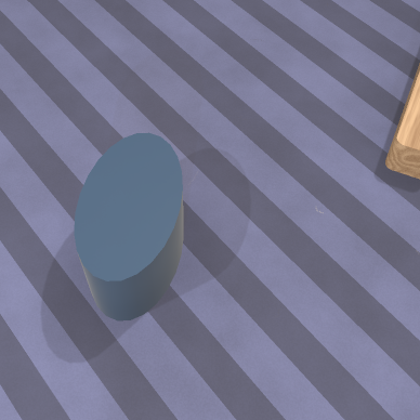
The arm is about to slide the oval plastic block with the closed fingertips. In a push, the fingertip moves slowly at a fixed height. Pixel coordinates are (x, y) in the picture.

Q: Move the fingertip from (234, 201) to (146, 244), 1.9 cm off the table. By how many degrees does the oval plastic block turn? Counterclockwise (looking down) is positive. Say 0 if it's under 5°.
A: -28
